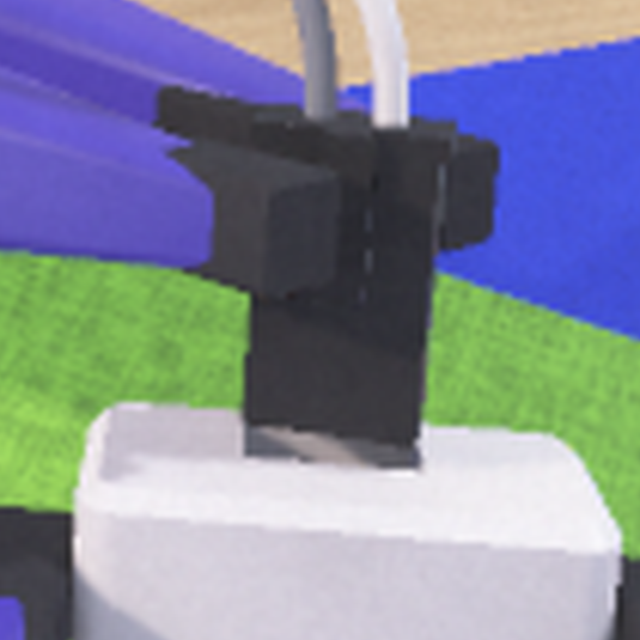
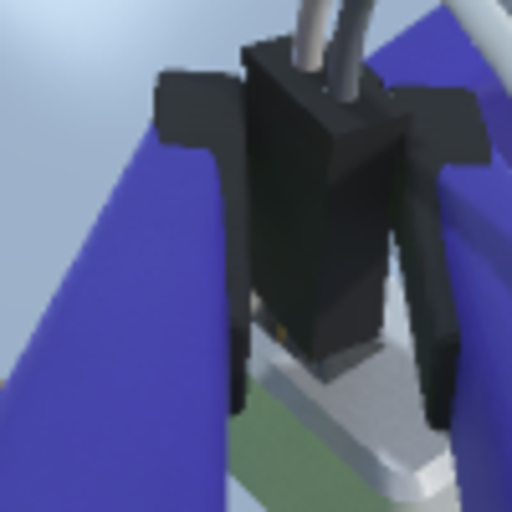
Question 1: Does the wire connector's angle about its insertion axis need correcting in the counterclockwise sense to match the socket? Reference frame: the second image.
Yes.
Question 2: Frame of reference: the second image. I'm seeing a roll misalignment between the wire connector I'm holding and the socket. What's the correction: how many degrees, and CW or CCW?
11° CCW
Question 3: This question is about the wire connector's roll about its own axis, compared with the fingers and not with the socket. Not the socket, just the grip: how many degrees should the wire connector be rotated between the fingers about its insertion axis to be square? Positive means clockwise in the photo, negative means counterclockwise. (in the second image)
30°
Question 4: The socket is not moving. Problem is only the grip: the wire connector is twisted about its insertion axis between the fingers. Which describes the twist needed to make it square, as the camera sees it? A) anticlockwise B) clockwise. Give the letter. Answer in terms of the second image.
B
